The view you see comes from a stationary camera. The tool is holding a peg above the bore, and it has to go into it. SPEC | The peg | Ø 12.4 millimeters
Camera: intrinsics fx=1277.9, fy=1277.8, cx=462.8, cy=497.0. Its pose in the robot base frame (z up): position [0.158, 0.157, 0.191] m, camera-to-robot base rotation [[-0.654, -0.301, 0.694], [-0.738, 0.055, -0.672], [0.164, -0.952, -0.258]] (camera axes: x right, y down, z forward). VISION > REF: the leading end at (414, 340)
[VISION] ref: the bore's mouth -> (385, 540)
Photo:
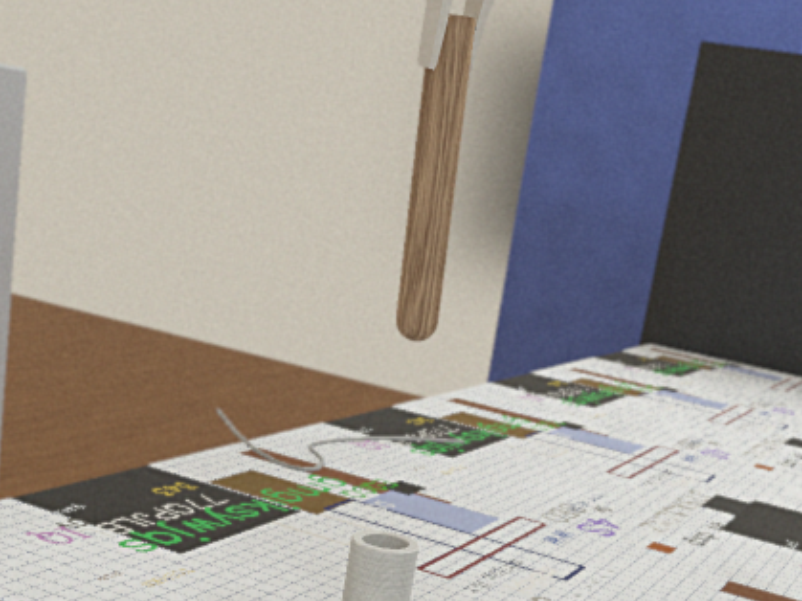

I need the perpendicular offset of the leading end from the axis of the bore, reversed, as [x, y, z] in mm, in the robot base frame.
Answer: [-3.0, 1.8, 0.0]

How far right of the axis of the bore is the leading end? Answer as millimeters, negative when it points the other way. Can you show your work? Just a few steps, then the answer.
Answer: Leading end at (414, 340), bore at (385, 540)
Gap along the axis ≈ 60.5 mm
Pushed straight in, it lands at (383, 537)
Its miss has a component of 2.1 px left
Scale that way ≈ 3.32 px/mm
Offset = 2.1 / 3.32 = 0.6 mm
Final answer: -0.6

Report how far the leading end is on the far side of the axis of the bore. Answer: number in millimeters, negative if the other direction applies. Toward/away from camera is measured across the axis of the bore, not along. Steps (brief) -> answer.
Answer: Leading end at (414, 340), bore at (385, 540)
Gap along the axis ≈ 60.5 mm
Pushed straight in, it lands at (383, 537)
Its miss has a component of 3.4 px away from the camera
Scale that way ≈ 0.99 px/mm
Offset = 3.4 / 0.99 = 3.4 mm
Final answer: +3.4

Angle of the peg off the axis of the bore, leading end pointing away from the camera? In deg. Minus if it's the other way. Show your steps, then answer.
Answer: If it were straight, the peg would be seen about 82° from end-on
It's seen about 80° from end-on
Its rear end leans 82 - 80 = 2° toward the camera, so its leading end points away from the camera
Final answer: +2

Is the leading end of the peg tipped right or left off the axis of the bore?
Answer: Right

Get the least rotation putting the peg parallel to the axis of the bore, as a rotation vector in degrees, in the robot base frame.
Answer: [3, 0, 0]
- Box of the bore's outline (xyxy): [362, 533, 408, 548]
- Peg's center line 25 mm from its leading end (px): (424, 254)
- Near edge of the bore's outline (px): (384, 547)
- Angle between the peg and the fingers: 7 deg
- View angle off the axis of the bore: 73 deg
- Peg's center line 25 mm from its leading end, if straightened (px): (428, 254)
